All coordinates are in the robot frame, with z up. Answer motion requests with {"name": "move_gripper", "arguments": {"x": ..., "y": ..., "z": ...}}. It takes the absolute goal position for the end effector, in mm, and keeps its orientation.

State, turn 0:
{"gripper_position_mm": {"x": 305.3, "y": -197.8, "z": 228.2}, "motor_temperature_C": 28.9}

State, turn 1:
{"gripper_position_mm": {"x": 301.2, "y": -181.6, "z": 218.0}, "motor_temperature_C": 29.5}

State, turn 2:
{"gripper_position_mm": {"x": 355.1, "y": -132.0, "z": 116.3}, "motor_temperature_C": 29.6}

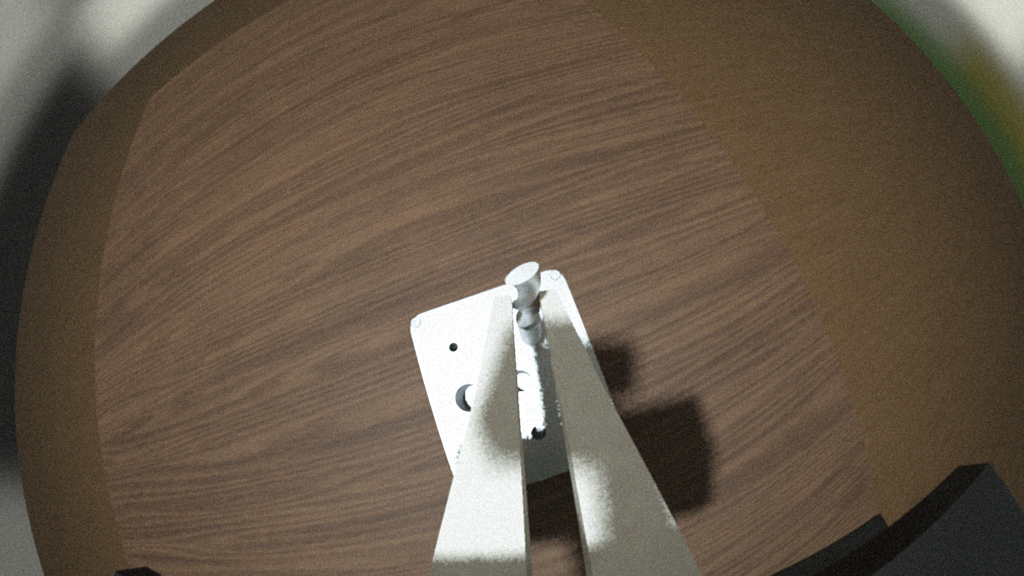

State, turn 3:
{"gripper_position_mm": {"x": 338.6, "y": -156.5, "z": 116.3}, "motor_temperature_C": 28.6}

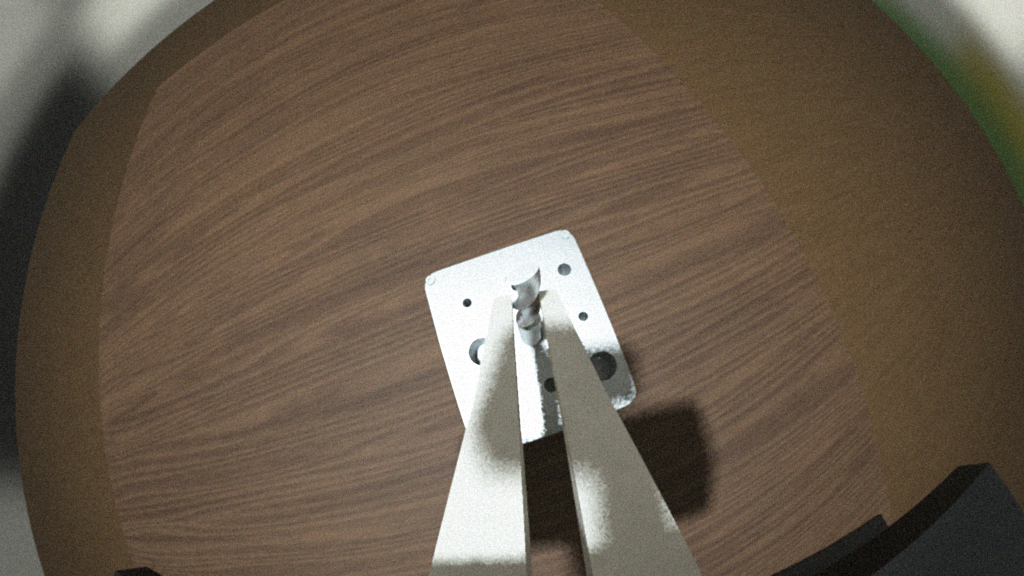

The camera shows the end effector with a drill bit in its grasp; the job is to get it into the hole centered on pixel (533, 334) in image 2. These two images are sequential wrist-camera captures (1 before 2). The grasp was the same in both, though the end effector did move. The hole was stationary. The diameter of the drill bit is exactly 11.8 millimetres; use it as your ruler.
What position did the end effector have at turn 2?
{"x": 355.1, "y": -132.0, "z": 116.3}
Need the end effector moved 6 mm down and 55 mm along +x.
{"name": "move_gripper", "arguments": {"x": 393.6, "y": -156.5, "z": 110.3}}
